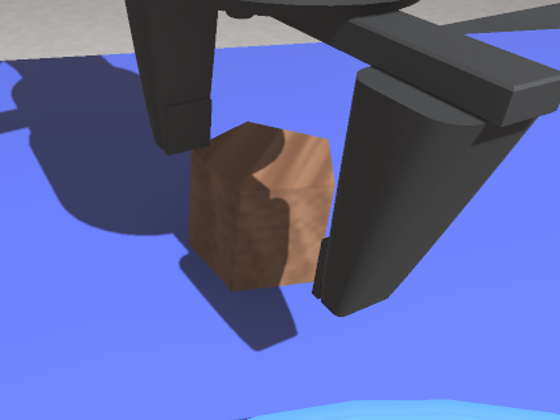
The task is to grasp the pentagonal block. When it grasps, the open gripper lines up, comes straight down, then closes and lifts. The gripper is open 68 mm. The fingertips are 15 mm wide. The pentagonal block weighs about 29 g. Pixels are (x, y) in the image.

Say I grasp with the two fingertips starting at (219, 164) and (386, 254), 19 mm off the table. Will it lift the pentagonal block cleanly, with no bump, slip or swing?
Yes.
